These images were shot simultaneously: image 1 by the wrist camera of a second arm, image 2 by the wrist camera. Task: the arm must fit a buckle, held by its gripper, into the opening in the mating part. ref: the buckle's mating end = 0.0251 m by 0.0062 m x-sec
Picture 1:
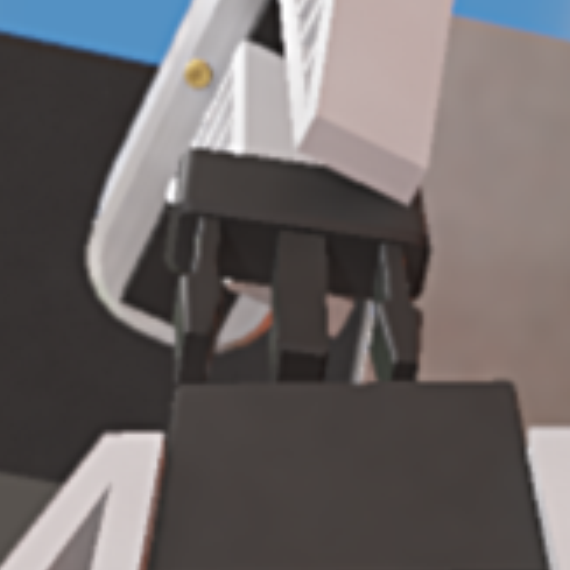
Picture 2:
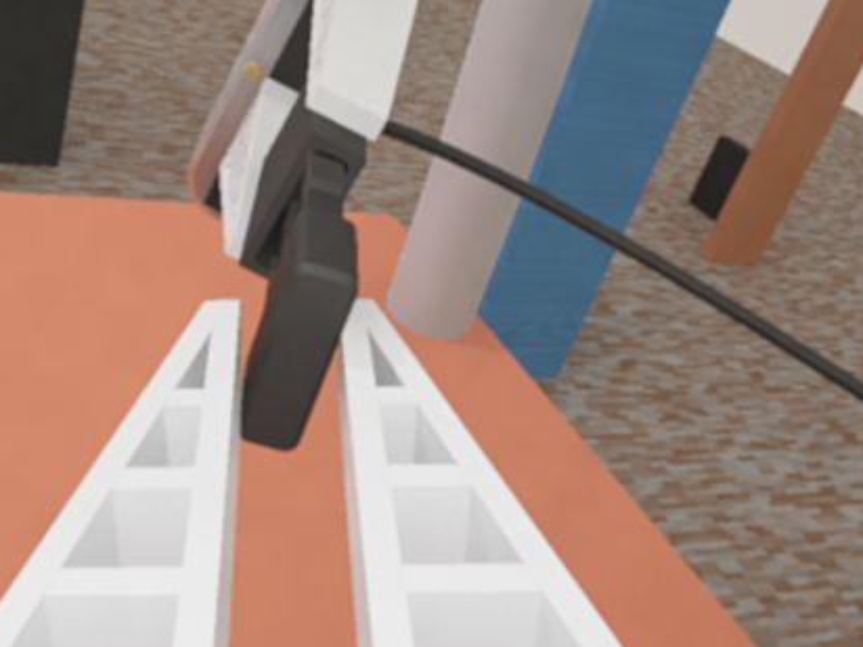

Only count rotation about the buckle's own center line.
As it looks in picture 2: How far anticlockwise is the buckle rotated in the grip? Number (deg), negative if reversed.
-18
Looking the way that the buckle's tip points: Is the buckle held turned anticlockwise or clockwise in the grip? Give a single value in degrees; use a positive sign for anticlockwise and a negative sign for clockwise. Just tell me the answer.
-18
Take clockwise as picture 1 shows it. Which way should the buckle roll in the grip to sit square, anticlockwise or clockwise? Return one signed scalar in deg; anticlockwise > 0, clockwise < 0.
-18
